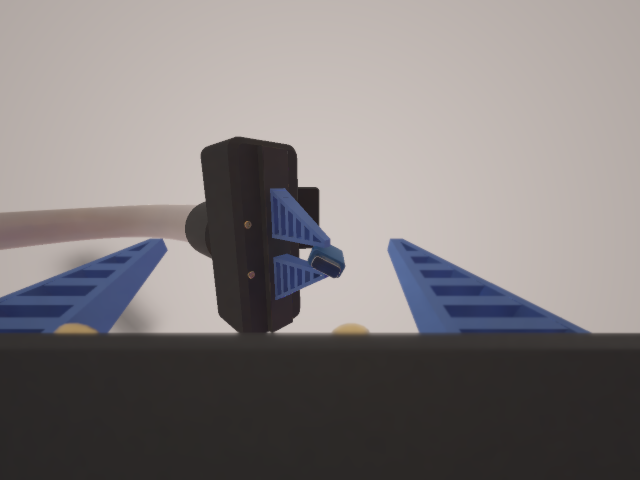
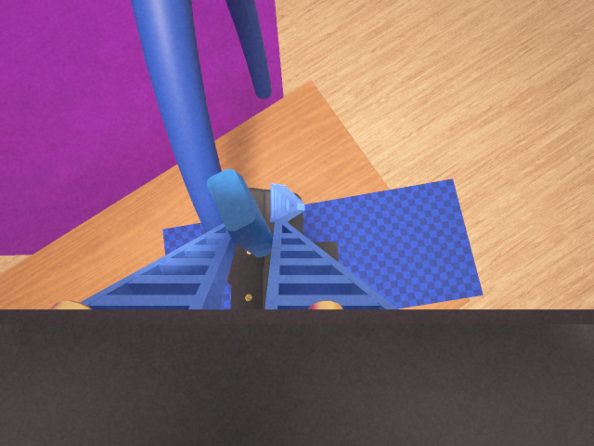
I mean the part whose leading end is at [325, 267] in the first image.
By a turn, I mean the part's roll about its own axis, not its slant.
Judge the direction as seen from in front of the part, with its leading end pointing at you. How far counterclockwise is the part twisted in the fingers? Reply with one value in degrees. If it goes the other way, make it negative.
-27

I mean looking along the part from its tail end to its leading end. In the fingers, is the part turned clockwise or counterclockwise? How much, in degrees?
Counterclockwise, 27°

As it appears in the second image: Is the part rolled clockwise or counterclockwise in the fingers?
Counterclockwise

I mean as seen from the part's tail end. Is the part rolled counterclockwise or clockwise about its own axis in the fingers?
Counterclockwise
